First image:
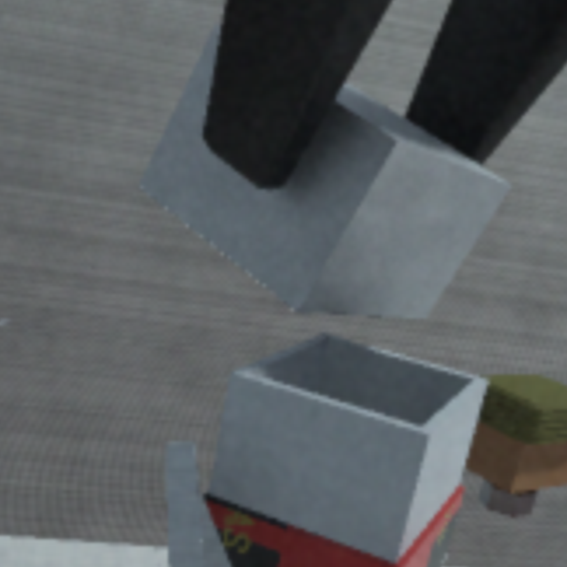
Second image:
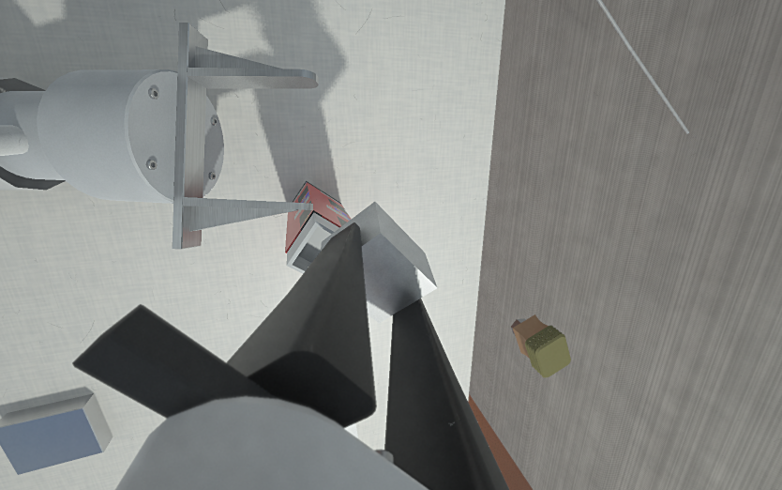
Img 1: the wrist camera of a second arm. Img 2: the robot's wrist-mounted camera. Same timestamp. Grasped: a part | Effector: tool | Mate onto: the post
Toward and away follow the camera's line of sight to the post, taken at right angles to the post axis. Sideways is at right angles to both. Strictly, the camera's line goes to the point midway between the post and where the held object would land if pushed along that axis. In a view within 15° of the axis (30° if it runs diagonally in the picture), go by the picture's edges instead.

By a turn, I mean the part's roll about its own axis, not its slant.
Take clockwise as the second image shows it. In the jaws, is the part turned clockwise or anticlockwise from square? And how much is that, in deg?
Anticlockwise, 2°
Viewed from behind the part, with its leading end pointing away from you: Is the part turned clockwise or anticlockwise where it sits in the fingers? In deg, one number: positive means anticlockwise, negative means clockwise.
2
